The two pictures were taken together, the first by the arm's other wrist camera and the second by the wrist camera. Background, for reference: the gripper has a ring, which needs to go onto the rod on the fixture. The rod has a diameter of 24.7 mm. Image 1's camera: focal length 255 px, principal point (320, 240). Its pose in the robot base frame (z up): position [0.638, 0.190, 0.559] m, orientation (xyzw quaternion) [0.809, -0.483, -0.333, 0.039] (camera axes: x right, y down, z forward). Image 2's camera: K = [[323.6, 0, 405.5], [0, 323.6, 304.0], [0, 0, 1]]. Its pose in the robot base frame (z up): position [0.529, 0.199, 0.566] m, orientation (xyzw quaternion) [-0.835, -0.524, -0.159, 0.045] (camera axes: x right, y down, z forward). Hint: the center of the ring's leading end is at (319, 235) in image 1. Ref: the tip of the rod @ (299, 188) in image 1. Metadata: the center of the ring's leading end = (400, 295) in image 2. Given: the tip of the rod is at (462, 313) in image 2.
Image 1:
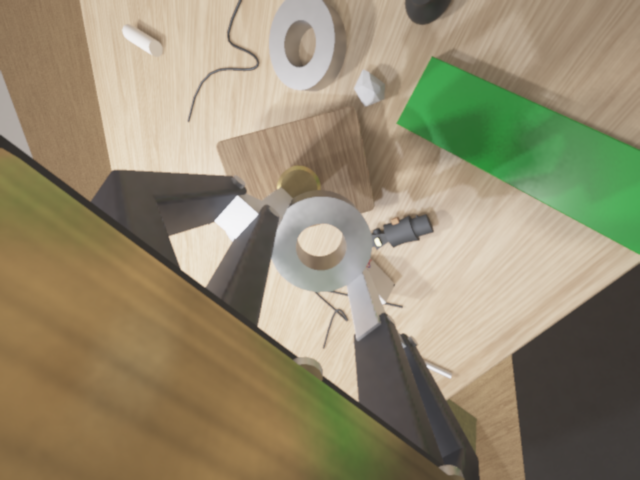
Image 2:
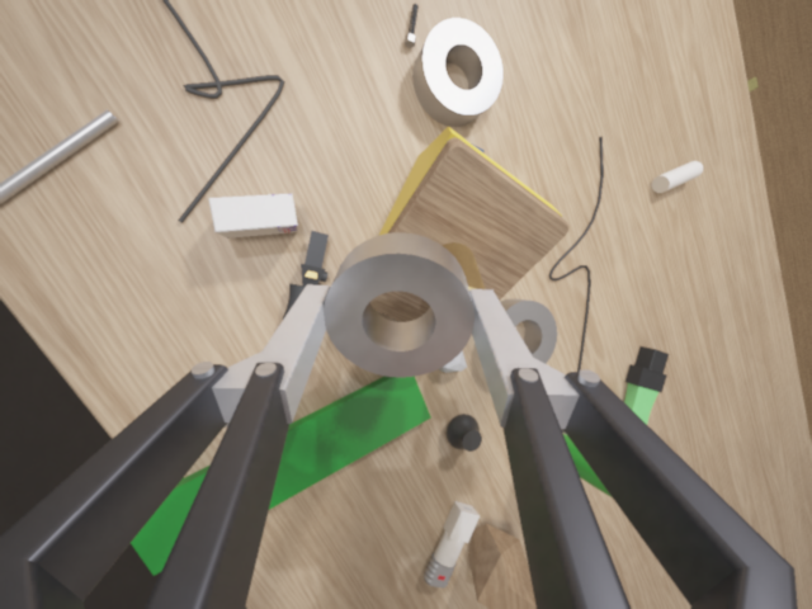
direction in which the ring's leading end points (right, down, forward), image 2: [0.03, -0.54, 0.84]
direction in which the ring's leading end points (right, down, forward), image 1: [-0.04, -0.36, 0.93]
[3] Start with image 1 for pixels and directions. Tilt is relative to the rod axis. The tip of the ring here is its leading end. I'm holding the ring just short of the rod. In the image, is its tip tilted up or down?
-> Up
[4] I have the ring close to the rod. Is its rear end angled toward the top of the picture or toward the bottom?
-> Bottom
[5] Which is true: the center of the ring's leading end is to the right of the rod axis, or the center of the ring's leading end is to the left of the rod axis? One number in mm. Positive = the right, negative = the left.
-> 11.4
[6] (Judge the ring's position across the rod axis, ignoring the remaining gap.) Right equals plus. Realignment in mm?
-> -11.4 mm
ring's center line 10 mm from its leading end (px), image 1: (320, 241)
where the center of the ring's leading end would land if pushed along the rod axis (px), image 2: (400, 290)
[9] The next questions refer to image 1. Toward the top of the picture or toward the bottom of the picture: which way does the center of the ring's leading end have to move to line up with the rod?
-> up
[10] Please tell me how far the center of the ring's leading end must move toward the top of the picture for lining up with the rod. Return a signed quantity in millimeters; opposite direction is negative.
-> 26.8
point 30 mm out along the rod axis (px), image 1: (299, 194)
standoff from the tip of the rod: 3.7 mm
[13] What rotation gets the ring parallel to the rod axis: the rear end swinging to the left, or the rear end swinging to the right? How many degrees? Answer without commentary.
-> right, 2°
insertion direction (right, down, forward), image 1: [-0.08, -0.29, 0.95]
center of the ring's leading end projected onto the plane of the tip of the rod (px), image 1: (319, 233)
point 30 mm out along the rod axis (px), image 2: (474, 365)
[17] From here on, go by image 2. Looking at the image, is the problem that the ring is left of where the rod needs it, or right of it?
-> It's left of it.
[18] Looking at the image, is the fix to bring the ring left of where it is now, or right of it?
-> The fix is to bring it right.
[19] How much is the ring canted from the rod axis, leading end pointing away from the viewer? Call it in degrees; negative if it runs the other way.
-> 5
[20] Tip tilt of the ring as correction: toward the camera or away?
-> As correction, the tip should be tilted 5° toward the camera.
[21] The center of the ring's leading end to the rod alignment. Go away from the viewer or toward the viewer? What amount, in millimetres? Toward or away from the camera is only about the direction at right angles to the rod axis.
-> away, 15.2 mm
